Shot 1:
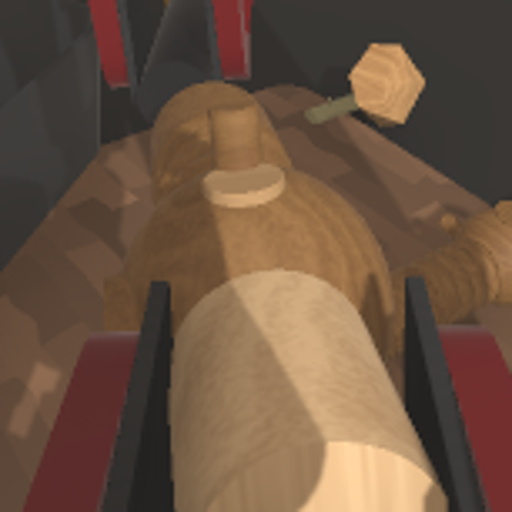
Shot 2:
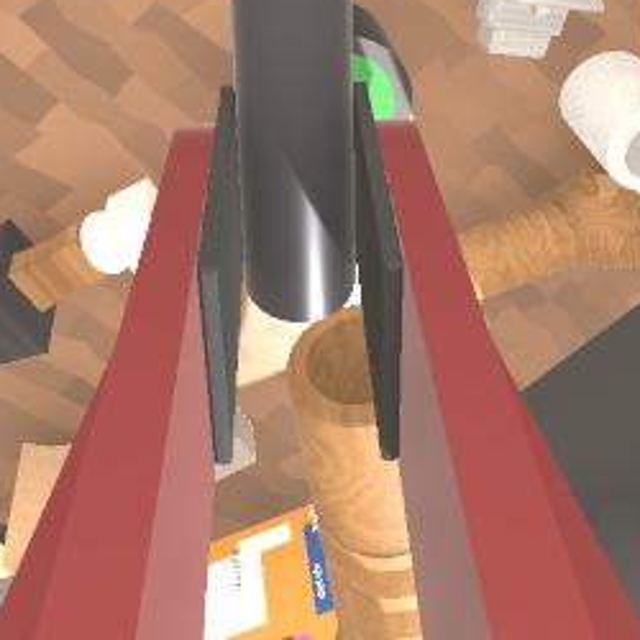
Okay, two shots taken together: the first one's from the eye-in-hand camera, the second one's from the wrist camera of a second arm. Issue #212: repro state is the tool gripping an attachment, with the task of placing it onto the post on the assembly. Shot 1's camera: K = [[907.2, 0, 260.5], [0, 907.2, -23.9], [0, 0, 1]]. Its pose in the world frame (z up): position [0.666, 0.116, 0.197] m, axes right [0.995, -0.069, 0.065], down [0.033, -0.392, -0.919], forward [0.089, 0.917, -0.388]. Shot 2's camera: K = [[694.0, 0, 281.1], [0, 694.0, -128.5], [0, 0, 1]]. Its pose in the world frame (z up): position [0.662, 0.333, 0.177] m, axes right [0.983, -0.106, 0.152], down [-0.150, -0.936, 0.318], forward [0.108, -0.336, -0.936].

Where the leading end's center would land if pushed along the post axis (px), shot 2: (358, 263)

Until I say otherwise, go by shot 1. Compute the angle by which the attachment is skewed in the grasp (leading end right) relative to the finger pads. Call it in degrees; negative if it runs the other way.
-9
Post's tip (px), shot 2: (300, 275)
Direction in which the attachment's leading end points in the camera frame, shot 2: [-0.19, -0.98, -0.09]
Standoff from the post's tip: 14.4 mm
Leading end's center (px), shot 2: (359, 356)
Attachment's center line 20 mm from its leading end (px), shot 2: (387, 493)
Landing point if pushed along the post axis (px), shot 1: (217, 103)
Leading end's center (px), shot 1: (211, 140)
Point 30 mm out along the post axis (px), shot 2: (306, 467)
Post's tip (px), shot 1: (174, 97)

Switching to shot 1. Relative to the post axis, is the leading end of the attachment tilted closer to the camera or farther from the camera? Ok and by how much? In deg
9° farther

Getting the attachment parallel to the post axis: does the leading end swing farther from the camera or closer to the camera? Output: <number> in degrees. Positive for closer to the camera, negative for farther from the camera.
9
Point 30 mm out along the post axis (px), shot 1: (153, 180)
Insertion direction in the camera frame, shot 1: [0.01, -0.28, 0.96]

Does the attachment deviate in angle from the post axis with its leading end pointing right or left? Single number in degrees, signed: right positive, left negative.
-7

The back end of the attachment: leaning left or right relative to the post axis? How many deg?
7° right
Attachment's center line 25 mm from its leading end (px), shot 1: (227, 199)
